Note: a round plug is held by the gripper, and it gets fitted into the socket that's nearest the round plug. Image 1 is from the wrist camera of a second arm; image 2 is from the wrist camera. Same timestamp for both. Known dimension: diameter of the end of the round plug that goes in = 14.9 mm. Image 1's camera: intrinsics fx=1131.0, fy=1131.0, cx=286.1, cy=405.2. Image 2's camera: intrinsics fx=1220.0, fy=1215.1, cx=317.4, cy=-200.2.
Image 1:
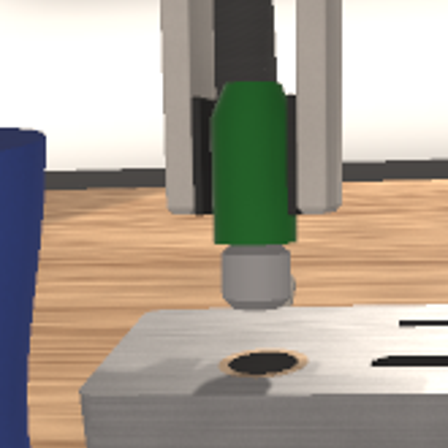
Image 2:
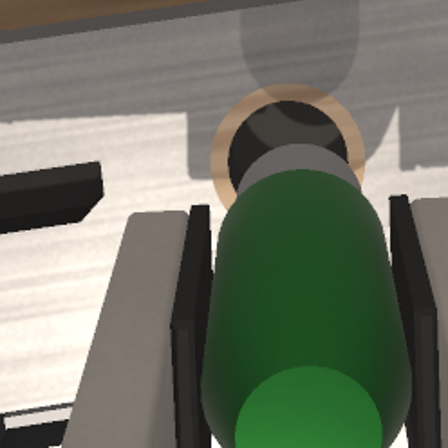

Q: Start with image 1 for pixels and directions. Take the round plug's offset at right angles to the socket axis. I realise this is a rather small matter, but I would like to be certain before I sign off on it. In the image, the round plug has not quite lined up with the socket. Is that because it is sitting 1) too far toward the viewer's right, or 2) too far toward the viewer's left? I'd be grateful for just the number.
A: 2
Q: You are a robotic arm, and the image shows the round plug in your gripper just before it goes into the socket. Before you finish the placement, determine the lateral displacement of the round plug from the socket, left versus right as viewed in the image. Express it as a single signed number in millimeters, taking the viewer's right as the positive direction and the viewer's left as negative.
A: -0.6 mm
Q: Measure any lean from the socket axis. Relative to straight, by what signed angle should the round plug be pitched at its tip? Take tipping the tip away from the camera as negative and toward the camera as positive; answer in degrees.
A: -9°
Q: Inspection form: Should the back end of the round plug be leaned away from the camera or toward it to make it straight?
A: The back end should be leaned 9° toward the camera.
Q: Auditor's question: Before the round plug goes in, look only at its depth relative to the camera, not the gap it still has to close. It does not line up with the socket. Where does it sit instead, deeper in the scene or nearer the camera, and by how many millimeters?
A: Deeper in the scene, 2.0 mm
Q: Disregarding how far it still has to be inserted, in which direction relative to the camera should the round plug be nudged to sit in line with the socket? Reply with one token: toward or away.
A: toward
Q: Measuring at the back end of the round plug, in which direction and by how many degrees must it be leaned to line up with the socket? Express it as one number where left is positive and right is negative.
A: +3°
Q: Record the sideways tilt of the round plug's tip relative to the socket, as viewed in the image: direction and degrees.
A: Left, 3°
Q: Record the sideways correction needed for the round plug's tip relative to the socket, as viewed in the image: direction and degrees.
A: Right, 3°
